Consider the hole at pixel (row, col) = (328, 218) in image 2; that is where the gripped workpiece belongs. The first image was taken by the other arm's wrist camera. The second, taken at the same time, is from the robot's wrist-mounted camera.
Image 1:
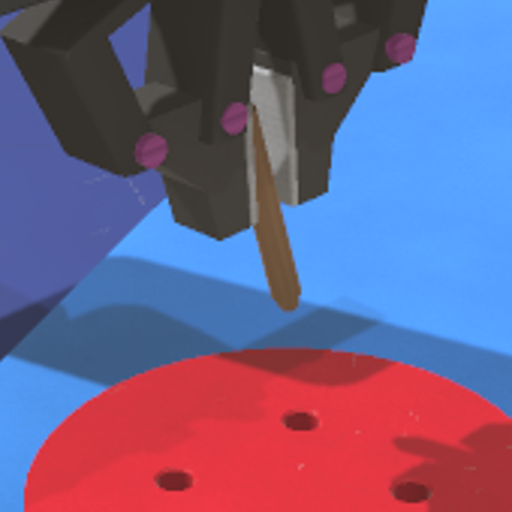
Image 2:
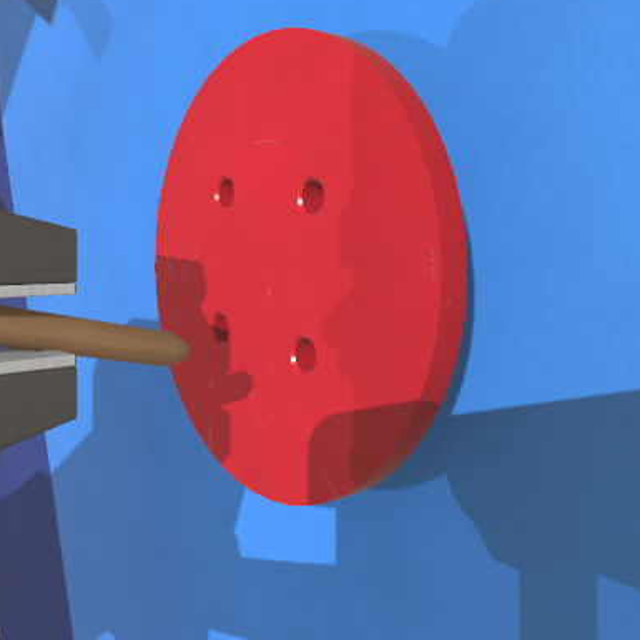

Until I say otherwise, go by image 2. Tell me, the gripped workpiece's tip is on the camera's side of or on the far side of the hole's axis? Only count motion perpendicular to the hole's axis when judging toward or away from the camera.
camera's side
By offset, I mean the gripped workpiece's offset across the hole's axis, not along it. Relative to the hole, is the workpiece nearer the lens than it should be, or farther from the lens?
Nearer
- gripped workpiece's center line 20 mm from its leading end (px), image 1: (262, 197)
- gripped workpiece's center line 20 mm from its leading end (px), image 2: (45, 332)
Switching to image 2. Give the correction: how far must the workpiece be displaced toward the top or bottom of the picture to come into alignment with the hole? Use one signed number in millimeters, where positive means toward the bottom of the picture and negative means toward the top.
-3.0 mm
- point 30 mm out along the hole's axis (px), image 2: (55, 343)
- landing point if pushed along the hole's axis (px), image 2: (302, 338)
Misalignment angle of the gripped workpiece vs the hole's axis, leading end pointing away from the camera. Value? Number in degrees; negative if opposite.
5.6
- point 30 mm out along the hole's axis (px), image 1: (414, 311)
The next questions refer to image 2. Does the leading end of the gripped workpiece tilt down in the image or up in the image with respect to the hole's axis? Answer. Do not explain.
down
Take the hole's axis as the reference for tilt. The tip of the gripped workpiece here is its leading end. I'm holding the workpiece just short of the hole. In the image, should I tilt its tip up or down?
Up
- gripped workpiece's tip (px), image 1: (289, 306)
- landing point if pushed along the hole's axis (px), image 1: (290, 426)
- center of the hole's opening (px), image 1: (411, 490)
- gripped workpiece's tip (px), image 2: (183, 351)
